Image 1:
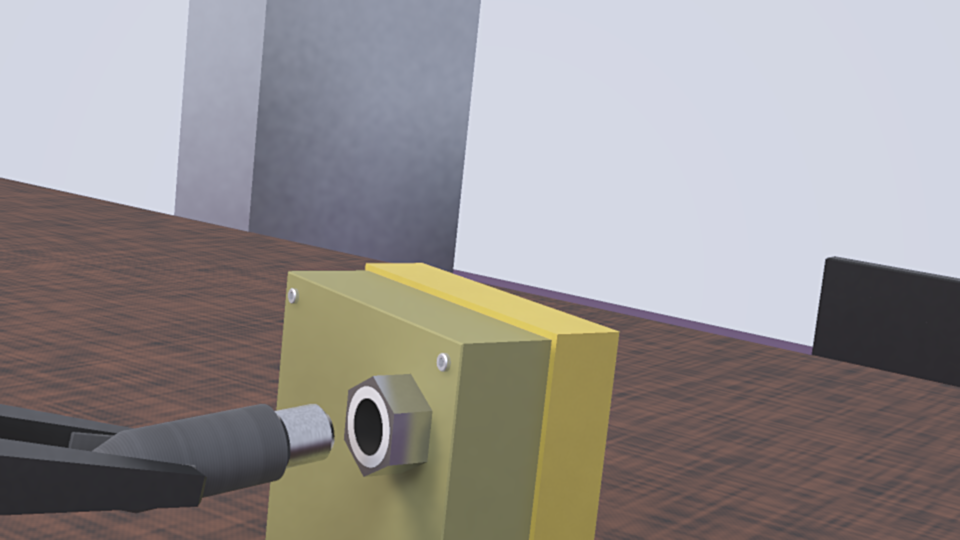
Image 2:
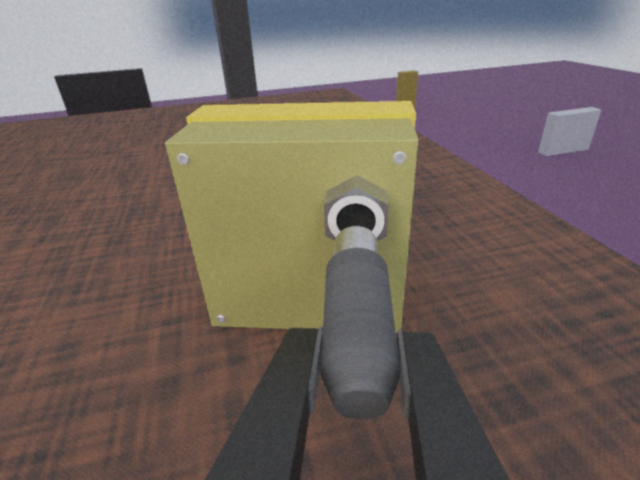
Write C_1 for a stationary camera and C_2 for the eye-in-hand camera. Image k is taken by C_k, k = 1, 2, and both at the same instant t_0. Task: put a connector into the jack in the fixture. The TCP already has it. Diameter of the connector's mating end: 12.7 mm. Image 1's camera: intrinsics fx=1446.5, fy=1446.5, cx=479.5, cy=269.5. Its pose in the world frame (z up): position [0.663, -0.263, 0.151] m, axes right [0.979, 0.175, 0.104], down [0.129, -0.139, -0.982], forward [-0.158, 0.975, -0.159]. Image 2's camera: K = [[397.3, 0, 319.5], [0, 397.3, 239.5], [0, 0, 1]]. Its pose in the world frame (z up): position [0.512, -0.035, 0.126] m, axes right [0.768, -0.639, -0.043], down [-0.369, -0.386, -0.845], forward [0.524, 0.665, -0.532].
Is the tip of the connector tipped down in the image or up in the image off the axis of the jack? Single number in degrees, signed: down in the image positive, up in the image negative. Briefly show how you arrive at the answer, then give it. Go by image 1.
Tip at (324, 430)
30 mm back along its center line: (200, 456)
If it were straight, that would be at (198, 440)
The difference has a component of 16.5 px down in the image
At about 4.8 px/mm, that's 16.5 / 4.8 = 3.4 mm
Its tail end leans asin(3.4 / 30) = 7° that way, so its tip points up in the image
=> -7

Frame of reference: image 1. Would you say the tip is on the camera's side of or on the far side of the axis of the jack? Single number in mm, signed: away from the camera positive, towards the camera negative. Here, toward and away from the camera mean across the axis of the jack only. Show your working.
Image 1: tip at (324, 430), jack at (368, 426)
Image 2: tip at (355, 239), jack at (355, 221)
Let g be the gap along the axis, d the offset away from image 1's camera, and s the offset downward in image 1
s ≈ 0.0 mm
In image 1 it looks 9.7 mm out along the axis: 0.86 g + 0.51 d = 9.7
In image 2 it looks 0.1 mm across the axis (right is positive): -0.94 d + 0.34 s = 0.1
Solving: g = 11.3 mm, d = -0.1 mm
=> -0.1

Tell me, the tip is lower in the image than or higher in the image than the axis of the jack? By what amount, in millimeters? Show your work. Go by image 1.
Tip at (324, 430), jack at (368, 426)
Gap along the axis ≈ 11.3 mm
Pushed straight in, it lands at (368, 426)
Its miss has a component of 0.1 px down in the image
Scale that way ≈ 4.45 px/mm
Offset = 0.1 / 4.45 = 0.0 mm
=> 0.0 mm
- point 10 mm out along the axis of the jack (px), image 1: (329, 429)
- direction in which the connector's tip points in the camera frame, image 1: [0.80, -0.12, 0.59]
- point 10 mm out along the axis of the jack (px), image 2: (355, 237)
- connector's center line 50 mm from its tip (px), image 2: (360, 392)
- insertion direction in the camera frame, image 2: [0.09, -0.53, 0.84]
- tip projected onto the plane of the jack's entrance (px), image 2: (356, 221)
